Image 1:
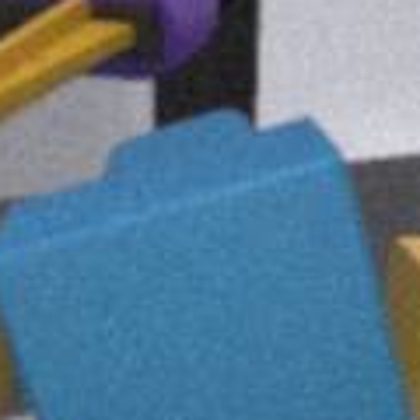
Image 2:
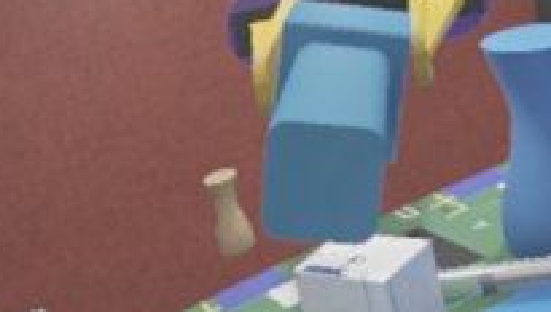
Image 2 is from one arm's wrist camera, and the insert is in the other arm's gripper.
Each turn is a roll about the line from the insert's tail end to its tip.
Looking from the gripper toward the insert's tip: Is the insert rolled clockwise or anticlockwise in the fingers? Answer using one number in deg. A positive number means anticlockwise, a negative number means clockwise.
16.8

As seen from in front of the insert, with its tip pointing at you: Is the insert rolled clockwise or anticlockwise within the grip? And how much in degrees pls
Clockwise, 16.8 degrees

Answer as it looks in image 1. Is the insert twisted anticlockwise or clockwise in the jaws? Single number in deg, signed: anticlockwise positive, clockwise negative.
16.8

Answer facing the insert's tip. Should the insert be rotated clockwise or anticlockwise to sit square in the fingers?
Anticlockwise
